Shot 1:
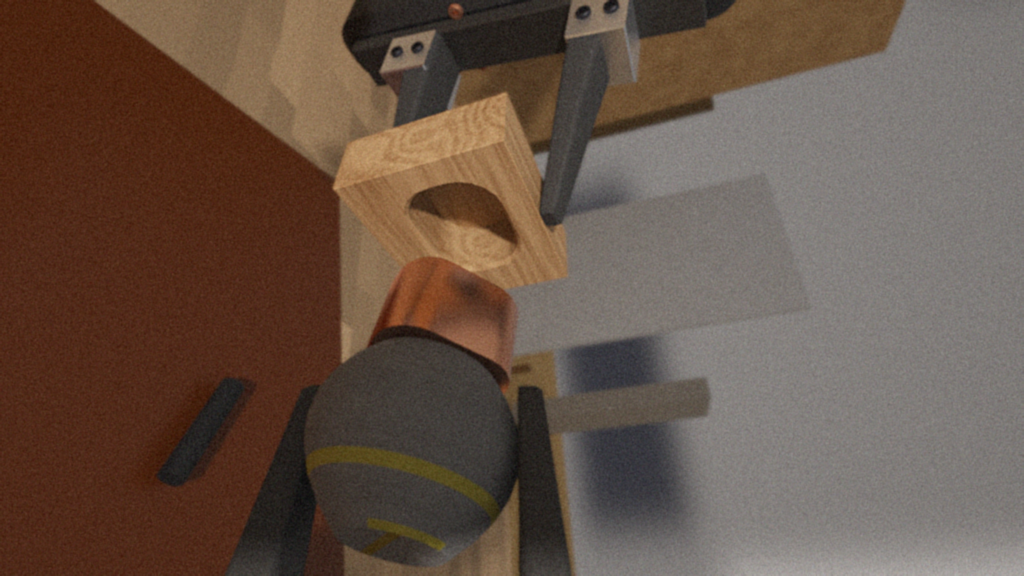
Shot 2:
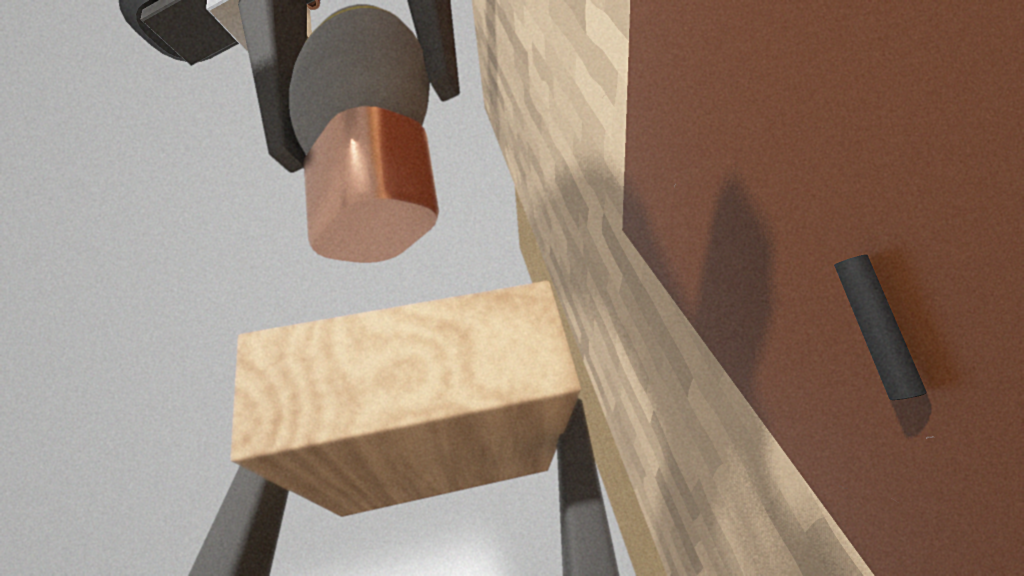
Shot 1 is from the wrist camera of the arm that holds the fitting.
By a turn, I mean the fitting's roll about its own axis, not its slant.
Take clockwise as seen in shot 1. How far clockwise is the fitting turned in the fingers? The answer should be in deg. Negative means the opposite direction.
32
